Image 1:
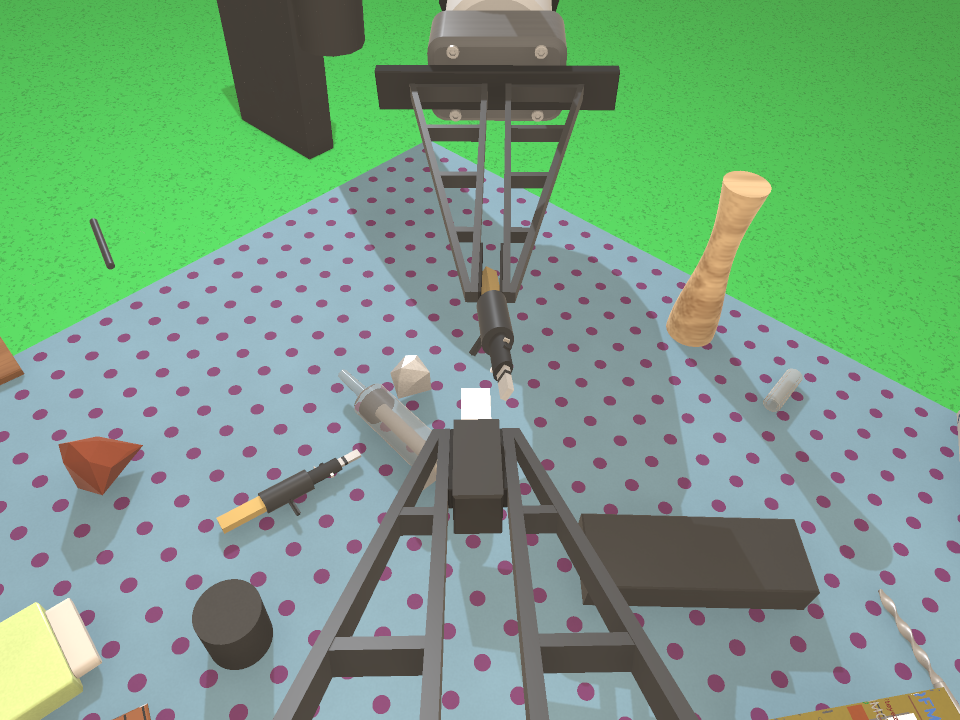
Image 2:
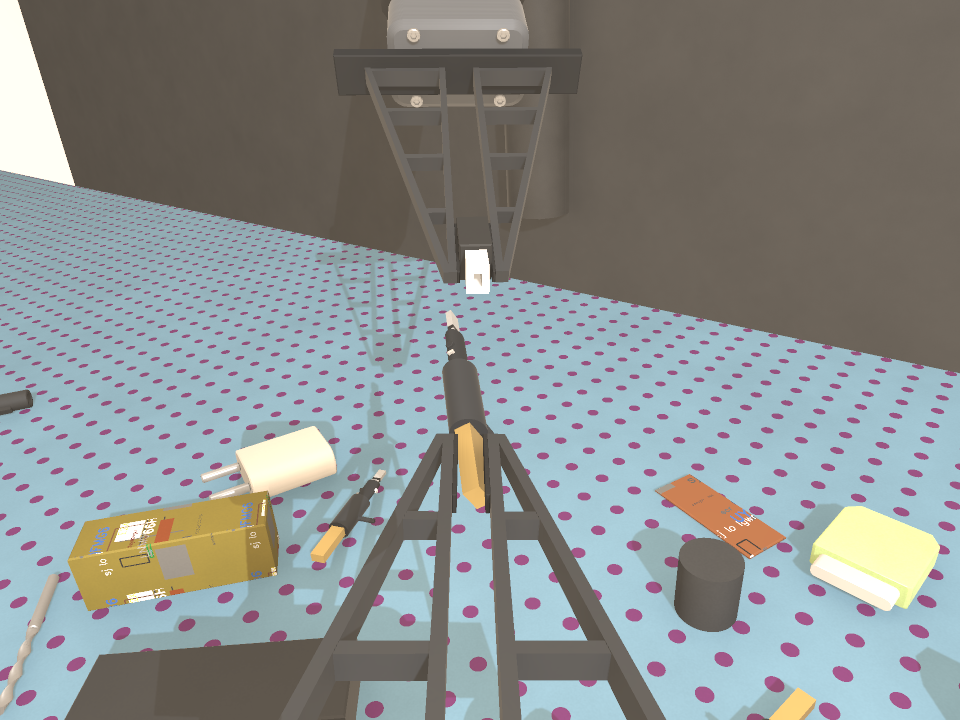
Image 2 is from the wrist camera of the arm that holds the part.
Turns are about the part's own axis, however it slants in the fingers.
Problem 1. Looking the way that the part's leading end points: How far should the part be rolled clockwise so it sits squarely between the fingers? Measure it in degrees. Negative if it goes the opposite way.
30
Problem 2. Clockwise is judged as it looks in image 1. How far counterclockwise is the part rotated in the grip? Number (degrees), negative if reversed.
-30
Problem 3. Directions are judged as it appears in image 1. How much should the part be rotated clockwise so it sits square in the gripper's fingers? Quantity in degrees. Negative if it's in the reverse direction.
-30
